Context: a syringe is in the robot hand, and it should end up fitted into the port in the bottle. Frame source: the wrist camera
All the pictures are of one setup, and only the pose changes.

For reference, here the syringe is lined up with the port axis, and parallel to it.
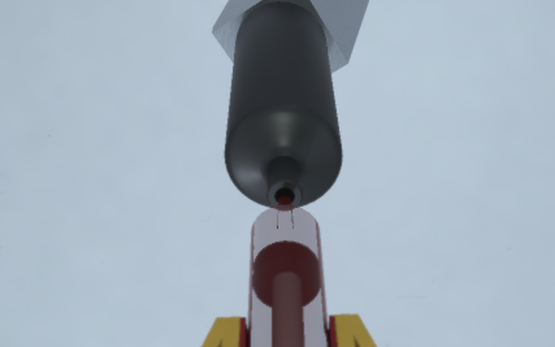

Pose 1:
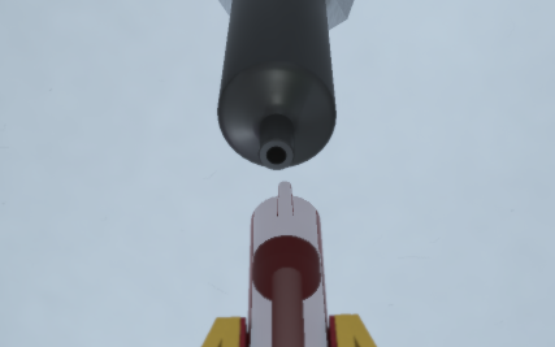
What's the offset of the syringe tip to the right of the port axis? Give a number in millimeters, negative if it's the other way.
+2
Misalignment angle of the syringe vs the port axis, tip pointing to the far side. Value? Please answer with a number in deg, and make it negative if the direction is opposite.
-2
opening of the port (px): x=276, y=155

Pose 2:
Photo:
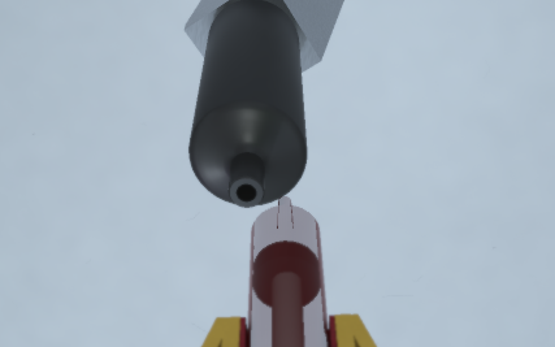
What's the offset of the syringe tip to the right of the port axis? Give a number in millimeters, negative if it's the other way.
+10
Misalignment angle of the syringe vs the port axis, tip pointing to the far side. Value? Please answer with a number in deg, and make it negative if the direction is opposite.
0
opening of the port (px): x=246, y=193

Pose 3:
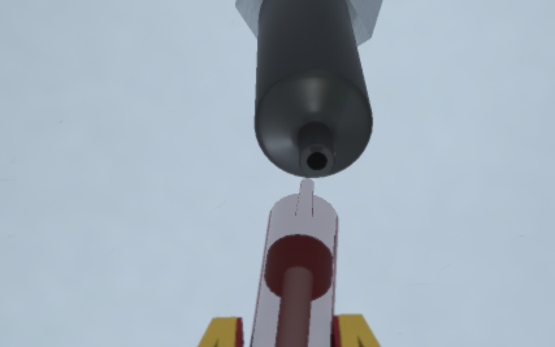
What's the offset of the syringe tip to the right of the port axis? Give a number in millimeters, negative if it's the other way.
-3
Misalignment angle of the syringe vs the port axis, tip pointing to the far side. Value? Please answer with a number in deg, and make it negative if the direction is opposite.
-6
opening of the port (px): x=317, y=161

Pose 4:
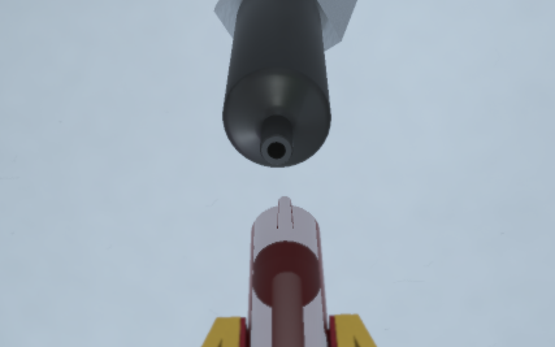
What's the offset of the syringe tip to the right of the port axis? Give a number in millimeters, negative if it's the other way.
+2
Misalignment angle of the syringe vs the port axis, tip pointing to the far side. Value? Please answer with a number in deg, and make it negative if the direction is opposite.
0
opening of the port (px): x=276, y=150

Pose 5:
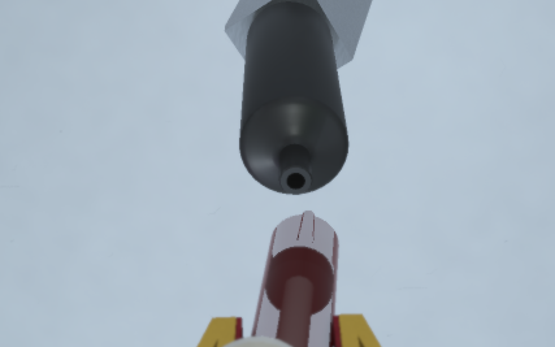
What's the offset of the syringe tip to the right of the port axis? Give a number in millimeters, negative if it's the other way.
+3
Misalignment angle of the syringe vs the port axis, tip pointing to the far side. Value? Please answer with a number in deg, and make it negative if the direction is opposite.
+5
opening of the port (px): x=295, y=181

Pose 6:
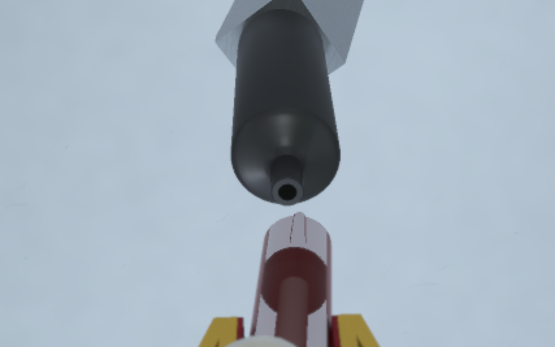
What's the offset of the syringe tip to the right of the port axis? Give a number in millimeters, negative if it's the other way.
+3
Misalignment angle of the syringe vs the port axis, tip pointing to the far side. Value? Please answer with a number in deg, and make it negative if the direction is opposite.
+5
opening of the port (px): x=287, y=192

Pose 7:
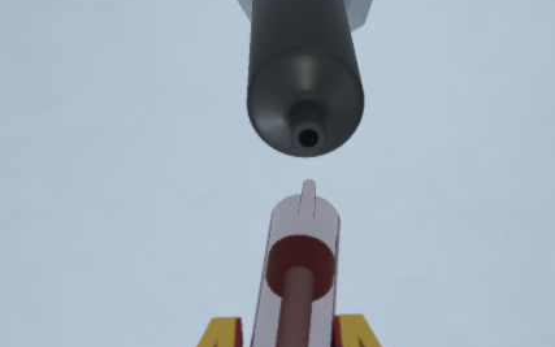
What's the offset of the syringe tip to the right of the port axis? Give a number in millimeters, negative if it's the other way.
-1
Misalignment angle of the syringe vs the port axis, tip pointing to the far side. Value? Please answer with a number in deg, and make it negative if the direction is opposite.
-5
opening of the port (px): x=308, y=138
